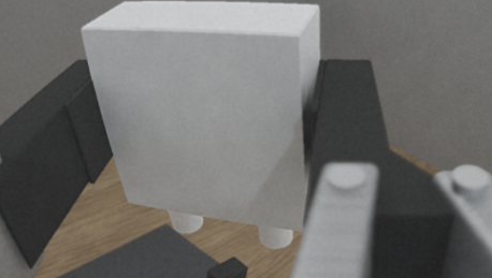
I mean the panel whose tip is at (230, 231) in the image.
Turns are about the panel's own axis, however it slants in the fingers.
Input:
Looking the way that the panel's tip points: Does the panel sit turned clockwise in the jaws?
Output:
yes

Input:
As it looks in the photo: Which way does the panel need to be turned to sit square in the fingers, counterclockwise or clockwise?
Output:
counterclockwise

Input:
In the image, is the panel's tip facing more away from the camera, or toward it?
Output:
away

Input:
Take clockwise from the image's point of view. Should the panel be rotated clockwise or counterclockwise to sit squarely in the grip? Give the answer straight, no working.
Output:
counterclockwise

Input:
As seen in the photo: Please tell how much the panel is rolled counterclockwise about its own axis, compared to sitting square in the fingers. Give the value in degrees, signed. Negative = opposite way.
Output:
-7
